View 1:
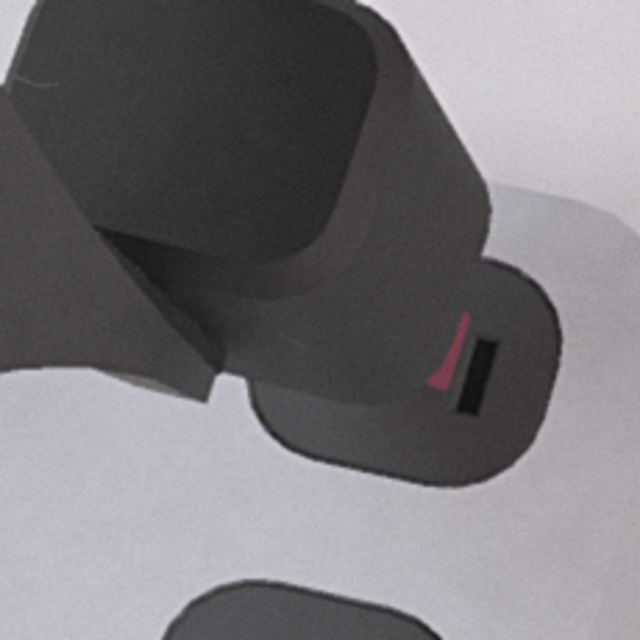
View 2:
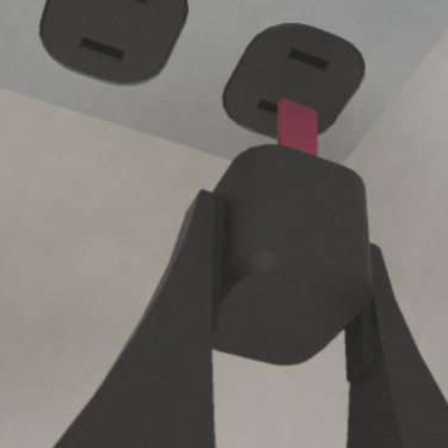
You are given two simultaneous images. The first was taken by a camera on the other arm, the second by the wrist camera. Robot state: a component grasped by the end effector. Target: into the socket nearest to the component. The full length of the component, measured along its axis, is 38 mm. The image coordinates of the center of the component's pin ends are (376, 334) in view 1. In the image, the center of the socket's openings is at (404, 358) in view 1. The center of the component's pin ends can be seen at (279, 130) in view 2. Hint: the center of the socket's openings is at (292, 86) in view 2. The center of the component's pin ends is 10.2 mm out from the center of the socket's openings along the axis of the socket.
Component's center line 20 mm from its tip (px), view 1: (286, 228)
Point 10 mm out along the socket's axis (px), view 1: (366, 313)
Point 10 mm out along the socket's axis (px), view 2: (292, 127)
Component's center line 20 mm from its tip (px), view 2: (278, 223)
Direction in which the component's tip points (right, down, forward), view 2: [-0.01, -0.78, 0.62]
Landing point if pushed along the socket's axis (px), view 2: (280, 88)
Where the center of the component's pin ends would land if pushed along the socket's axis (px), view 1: (414, 380)
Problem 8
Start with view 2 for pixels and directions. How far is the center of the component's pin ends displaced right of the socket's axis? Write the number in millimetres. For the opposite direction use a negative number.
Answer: -2.1
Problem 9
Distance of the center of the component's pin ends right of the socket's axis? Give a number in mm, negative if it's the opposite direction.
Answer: -2.1
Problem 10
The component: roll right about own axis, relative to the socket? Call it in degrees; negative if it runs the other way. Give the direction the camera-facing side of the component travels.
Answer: 1
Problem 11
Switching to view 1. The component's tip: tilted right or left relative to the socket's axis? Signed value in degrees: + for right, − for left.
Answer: 0
